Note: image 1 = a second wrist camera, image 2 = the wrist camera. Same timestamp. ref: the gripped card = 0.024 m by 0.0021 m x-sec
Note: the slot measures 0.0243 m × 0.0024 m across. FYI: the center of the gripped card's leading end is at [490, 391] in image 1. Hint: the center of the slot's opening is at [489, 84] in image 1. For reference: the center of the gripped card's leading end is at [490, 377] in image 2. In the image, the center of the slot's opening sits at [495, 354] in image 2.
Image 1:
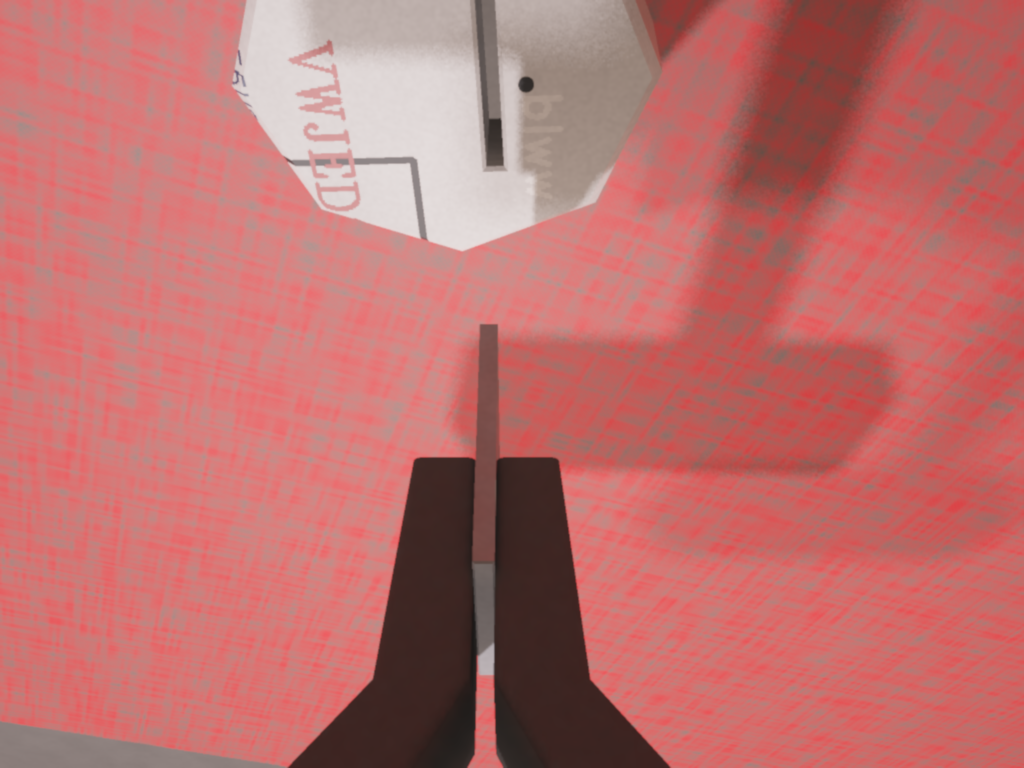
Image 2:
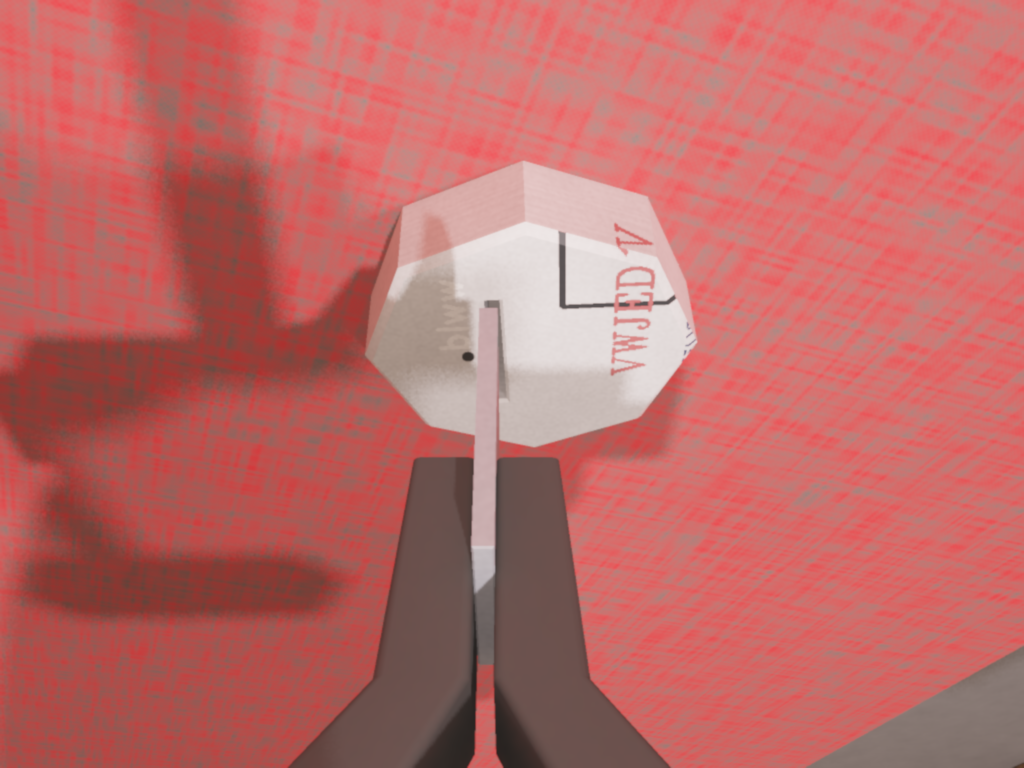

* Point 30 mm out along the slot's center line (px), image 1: [480, 230]
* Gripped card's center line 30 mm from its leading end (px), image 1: [486, 606]
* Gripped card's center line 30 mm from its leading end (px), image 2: [485, 594]
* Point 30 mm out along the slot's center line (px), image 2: [497, 512]
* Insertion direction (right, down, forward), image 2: [-0.02, -0.77, 0.63]
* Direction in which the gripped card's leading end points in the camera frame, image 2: [0.00, -0.75, 0.67]
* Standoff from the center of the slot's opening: 27 mm
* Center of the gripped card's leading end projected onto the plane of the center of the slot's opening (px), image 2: [489, 229]
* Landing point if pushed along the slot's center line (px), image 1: [496, 255]
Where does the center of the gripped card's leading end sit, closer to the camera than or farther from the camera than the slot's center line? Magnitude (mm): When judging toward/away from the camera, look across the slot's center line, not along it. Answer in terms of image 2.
Closer, 27 mm
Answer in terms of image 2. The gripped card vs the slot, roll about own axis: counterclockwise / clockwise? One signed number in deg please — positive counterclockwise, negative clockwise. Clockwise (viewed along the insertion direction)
-2
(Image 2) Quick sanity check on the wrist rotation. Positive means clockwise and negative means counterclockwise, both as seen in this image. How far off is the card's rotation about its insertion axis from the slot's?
2°
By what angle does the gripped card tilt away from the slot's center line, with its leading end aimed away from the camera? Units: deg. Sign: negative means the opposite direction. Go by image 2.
2
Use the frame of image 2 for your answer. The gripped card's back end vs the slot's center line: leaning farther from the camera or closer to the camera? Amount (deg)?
Closer, 2 degrees
